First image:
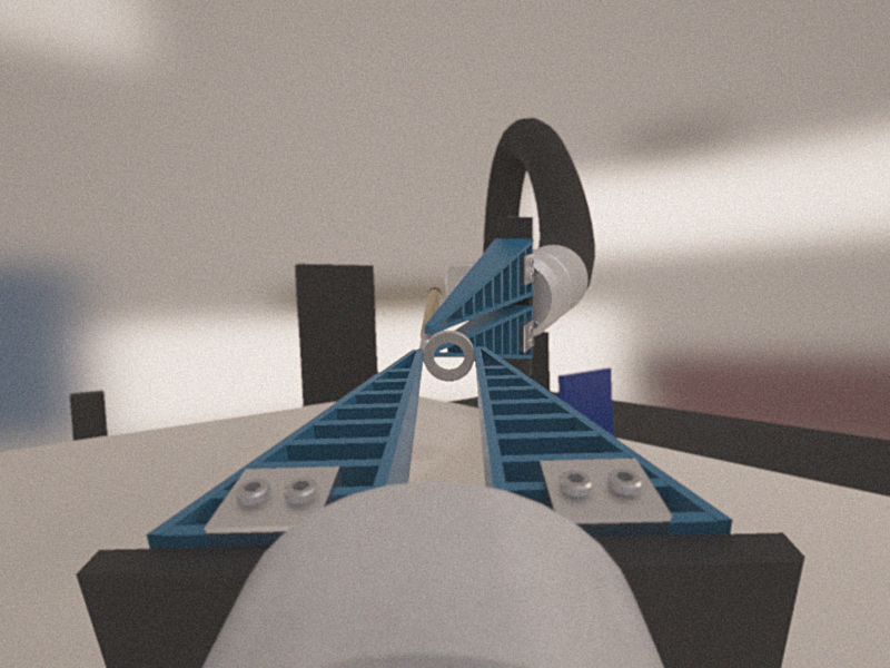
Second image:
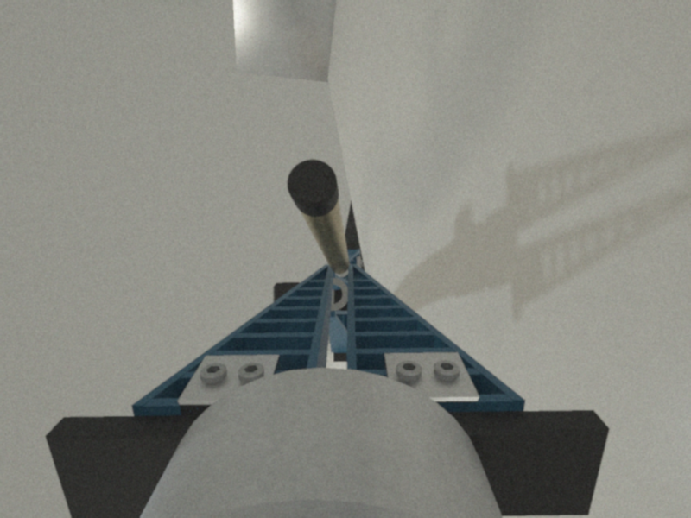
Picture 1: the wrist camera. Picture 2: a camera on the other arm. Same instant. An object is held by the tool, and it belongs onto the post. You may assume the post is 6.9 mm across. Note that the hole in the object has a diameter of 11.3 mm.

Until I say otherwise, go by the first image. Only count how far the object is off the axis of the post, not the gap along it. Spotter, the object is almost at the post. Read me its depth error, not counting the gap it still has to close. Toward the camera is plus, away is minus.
+7.5 mm

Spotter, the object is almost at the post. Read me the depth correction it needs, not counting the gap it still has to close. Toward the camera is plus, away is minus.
-7.5 mm

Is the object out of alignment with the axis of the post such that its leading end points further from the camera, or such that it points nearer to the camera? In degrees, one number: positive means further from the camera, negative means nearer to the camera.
0

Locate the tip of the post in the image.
(426, 348)

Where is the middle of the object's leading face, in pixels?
(449, 354)

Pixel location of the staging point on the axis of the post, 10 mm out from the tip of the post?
(425, 355)

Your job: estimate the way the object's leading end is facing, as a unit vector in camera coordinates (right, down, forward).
[0.02, -0.25, 0.97]

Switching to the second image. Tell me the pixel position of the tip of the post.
(341, 270)

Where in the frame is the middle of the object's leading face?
(332, 294)

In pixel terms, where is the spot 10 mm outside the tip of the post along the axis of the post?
(342, 272)

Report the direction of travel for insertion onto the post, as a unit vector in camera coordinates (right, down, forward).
[-0.02, -0.15, -0.99]

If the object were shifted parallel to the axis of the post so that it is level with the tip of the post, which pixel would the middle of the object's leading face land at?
(328, 290)

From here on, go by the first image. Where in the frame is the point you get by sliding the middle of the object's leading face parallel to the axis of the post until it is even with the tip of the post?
(449, 333)

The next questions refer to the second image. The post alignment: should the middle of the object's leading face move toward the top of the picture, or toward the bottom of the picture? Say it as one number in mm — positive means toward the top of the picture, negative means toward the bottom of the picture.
9.8

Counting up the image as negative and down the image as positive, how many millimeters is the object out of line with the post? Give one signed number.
+9.8 mm
